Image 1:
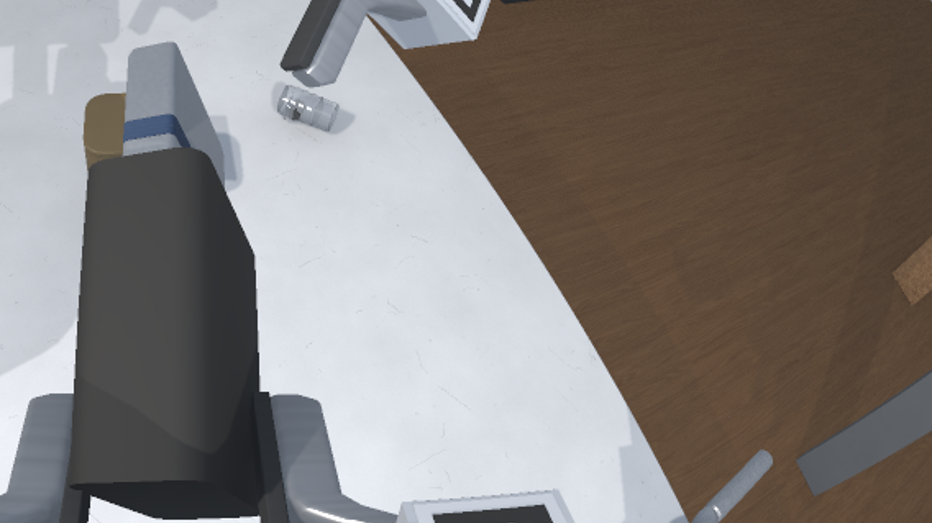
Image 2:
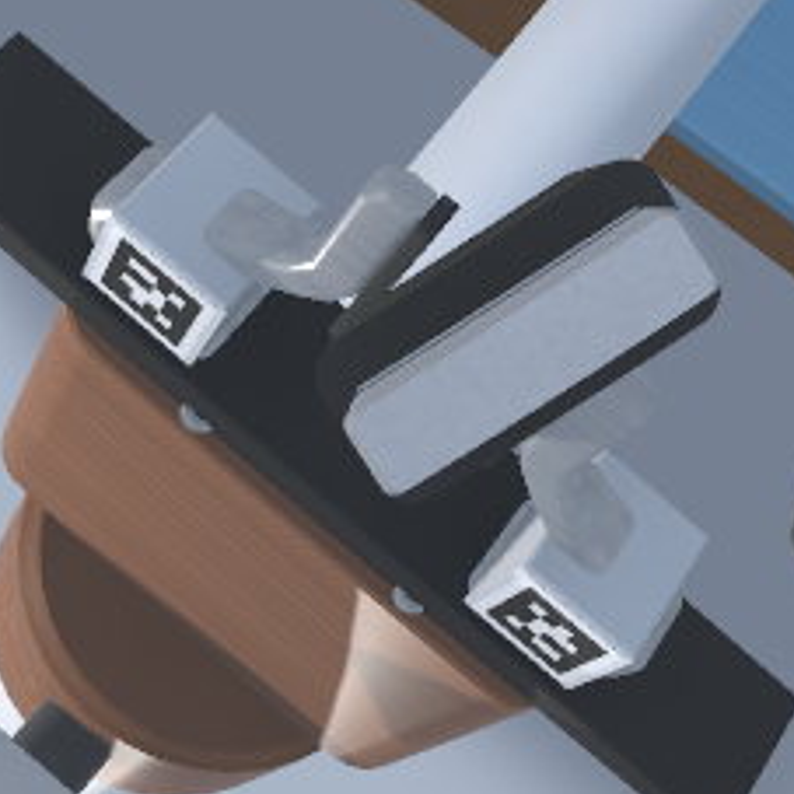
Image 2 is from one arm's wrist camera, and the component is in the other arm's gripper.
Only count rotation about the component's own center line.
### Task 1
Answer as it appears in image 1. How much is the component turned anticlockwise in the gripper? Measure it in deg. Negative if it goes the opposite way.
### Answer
+17
